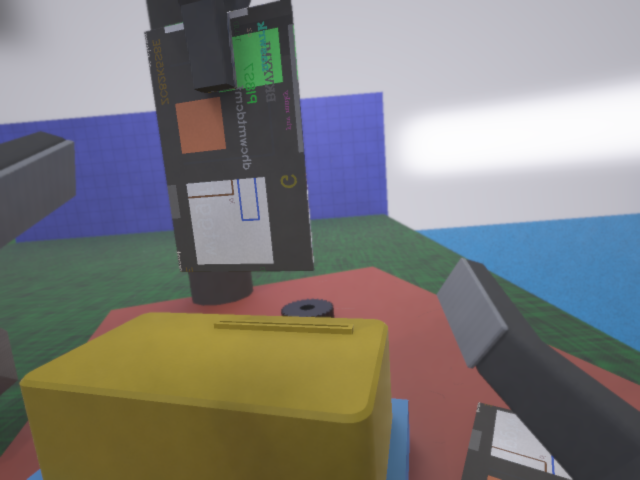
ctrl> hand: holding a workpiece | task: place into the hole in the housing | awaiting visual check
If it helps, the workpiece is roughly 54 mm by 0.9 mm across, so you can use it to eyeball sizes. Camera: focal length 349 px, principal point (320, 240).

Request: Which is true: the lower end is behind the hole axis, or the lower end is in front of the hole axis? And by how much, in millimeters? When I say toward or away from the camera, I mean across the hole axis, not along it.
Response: 4 mm in front
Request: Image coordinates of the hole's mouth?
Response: (280, 323)
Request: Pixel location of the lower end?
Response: (243, 271)
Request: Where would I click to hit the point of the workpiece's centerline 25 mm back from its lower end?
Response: (235, 203)
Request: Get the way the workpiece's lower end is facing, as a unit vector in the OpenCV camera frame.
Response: [0.08, 0.98, 0.17]
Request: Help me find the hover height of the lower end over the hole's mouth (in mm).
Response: 24
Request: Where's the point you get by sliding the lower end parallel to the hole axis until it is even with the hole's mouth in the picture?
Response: (250, 332)
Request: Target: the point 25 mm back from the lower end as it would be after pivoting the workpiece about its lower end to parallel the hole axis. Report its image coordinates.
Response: (235, 203)
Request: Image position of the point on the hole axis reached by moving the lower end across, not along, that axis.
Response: (274, 265)
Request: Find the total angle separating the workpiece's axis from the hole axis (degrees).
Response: 0
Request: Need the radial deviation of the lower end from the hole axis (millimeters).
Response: 12
